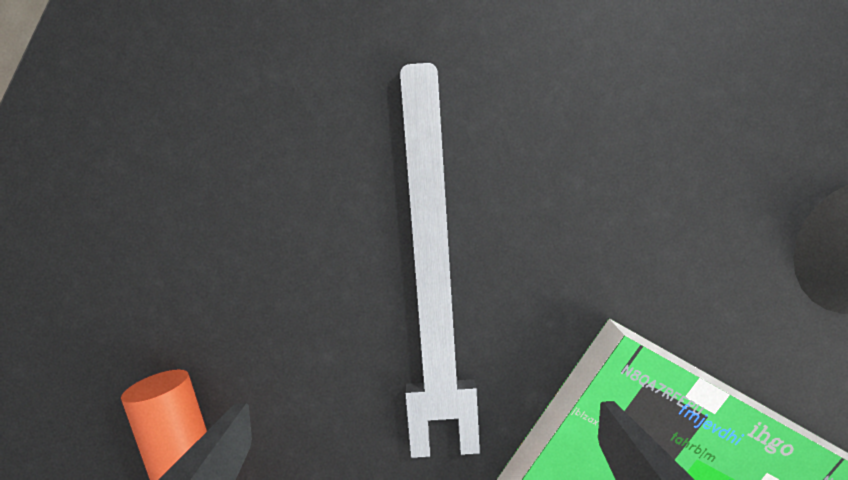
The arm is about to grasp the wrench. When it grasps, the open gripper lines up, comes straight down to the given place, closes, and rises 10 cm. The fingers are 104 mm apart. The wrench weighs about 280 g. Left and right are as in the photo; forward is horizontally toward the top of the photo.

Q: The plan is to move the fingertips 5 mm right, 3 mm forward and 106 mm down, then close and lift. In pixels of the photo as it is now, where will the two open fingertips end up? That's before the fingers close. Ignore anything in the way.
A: (329, 295) and (539, 293)

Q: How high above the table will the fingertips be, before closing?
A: 6 mm

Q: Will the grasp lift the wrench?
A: Yes.
